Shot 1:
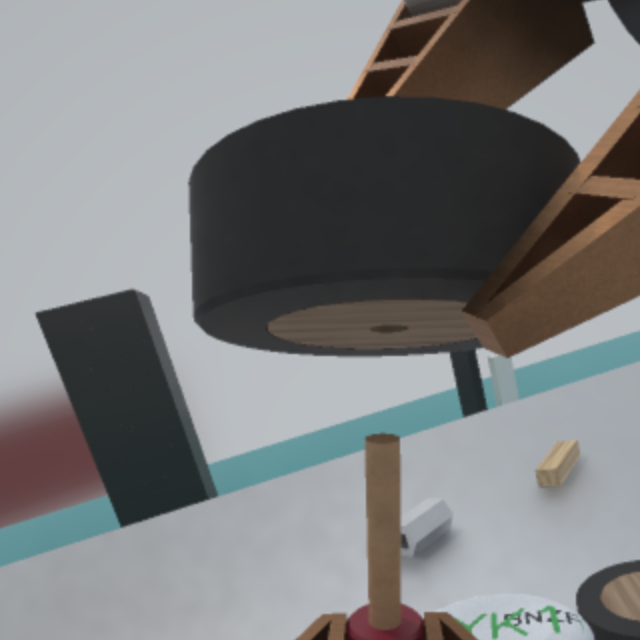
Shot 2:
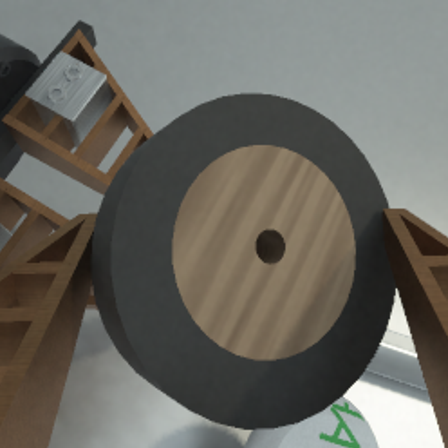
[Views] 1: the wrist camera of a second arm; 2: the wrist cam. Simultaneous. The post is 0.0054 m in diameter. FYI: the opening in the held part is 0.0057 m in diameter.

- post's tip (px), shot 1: (382, 438)
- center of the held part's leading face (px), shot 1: (388, 328)
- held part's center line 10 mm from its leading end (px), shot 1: (386, 258)
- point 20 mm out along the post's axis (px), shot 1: (380, 300)
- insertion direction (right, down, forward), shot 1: [0.02, 0.95, 0.32]
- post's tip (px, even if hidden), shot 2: (219, 255)
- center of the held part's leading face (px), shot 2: (229, 249)
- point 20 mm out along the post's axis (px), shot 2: (231, 238)
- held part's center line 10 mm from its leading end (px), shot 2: (251, 247)
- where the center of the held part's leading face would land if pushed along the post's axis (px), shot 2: (219, 261)
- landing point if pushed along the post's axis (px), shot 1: (389, 436)

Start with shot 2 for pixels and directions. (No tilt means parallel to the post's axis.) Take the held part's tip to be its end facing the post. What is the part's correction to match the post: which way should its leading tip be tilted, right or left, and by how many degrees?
Right, 16 degrees

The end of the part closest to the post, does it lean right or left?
It leans left.

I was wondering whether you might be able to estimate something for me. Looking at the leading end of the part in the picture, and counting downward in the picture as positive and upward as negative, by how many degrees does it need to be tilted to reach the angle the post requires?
+8°

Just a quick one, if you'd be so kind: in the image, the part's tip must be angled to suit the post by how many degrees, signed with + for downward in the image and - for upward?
+8°

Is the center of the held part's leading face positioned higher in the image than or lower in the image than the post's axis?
lower

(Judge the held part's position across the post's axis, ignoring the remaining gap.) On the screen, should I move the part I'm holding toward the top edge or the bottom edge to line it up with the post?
top
